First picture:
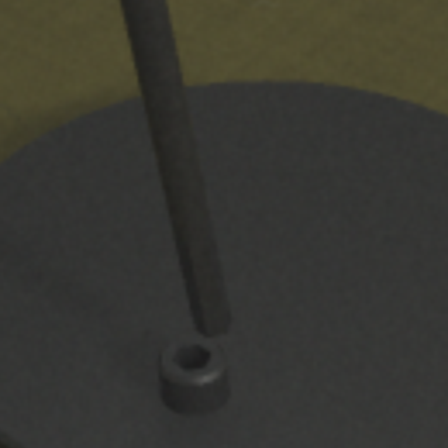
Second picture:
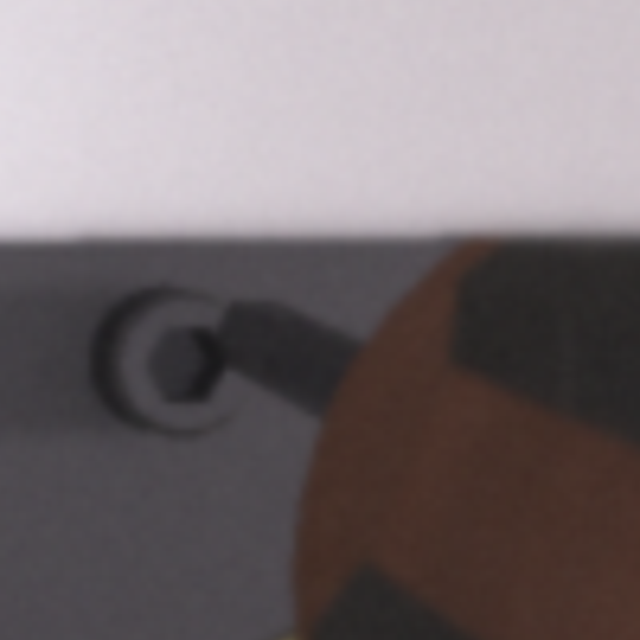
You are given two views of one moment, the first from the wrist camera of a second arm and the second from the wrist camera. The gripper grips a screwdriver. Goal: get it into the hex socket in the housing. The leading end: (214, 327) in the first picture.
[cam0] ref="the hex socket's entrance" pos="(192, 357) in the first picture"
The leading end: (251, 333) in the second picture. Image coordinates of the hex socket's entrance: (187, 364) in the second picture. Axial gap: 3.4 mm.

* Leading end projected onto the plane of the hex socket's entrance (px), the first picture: (217, 358)
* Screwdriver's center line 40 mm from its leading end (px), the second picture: (527, 476)

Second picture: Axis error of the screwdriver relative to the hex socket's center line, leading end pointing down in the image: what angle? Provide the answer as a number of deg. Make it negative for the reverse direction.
-4

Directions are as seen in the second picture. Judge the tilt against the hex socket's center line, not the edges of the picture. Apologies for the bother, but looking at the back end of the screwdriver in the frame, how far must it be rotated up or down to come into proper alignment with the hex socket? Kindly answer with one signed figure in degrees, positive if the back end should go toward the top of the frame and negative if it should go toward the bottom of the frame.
+4°
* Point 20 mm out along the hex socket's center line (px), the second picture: (336, 392)
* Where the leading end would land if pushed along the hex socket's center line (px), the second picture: (227, 330)

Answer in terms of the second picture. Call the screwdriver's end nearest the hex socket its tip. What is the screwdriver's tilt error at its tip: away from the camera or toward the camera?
The tip is off by 4° away from the camera.

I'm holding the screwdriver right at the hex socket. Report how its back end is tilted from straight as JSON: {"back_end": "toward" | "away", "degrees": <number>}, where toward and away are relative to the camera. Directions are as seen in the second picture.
{"back_end": "toward", "degrees": 4}
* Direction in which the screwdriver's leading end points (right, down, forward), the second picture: [-0.38, -0.06, 0.92]

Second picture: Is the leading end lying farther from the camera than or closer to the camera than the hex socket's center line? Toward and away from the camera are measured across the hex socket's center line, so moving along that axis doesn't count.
Farther

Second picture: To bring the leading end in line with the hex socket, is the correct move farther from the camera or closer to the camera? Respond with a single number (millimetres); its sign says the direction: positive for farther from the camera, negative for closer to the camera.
-1.4
